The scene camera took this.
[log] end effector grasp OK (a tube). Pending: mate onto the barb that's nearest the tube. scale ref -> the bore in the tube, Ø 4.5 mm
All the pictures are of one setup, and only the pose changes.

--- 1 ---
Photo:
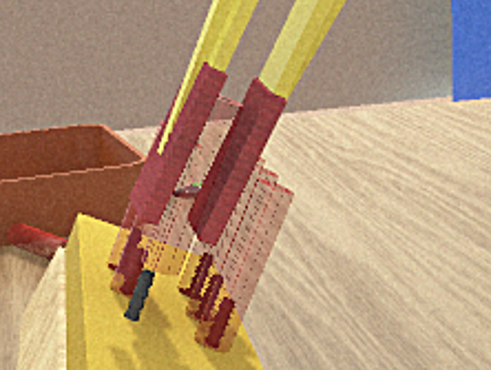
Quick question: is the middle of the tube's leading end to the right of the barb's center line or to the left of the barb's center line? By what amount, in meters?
Right, 0.0022 m
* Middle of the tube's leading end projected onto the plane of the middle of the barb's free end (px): [155, 279]

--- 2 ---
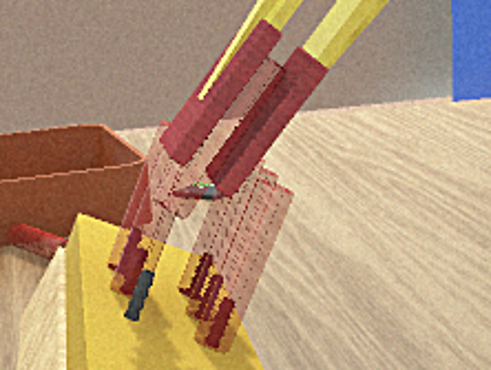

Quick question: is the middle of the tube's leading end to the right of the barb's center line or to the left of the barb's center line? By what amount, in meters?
Left, 0.0010 m
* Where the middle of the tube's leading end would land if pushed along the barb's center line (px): [146, 267]

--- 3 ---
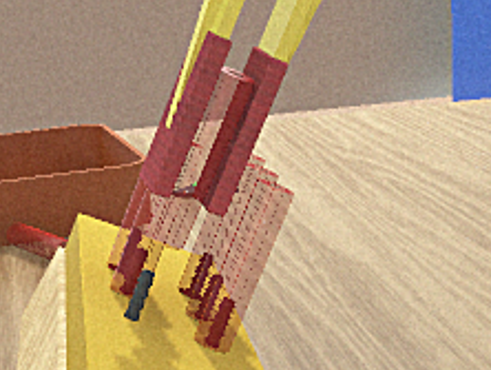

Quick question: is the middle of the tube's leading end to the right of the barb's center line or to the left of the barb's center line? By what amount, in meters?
Right, 0.0008 m
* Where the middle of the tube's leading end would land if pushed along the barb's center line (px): [150, 276]

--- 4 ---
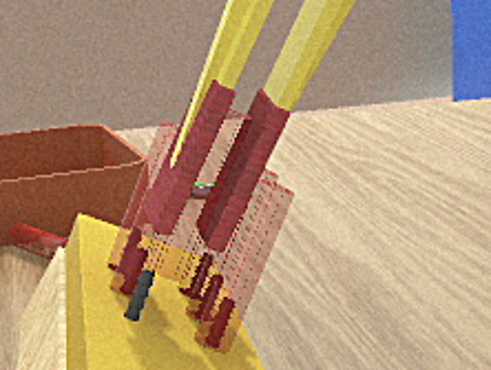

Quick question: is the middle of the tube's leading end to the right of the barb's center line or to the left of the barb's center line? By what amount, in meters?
Right, 0.0044 m
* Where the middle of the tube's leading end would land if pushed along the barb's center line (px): [166, 274]

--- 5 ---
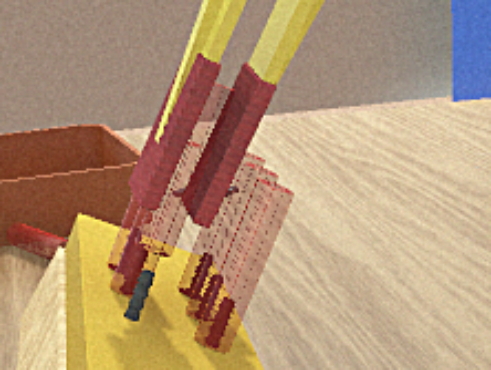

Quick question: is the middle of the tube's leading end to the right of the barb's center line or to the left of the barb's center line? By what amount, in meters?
Left, 0.0011 m
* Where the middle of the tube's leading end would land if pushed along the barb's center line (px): [146, 267]

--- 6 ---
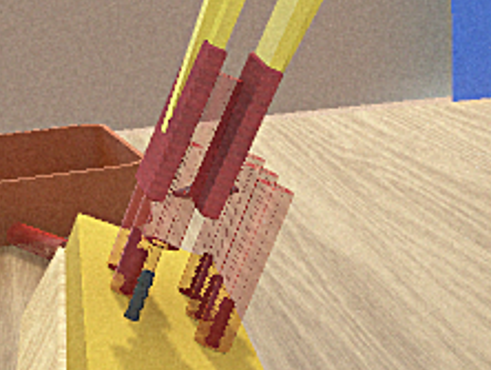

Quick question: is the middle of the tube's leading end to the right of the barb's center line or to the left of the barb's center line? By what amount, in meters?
0.0000 m
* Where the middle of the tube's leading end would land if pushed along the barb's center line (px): [149, 271]

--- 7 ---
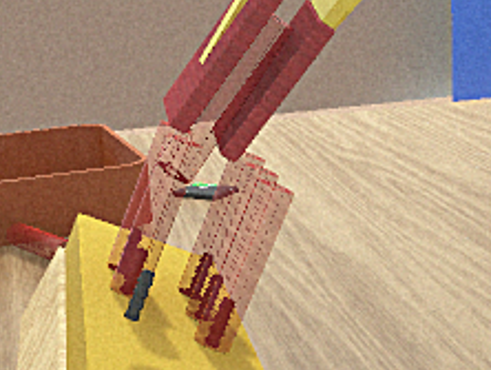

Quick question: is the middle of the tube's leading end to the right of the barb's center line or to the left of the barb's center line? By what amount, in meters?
Left, 0.0033 m
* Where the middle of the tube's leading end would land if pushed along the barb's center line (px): [136, 267]
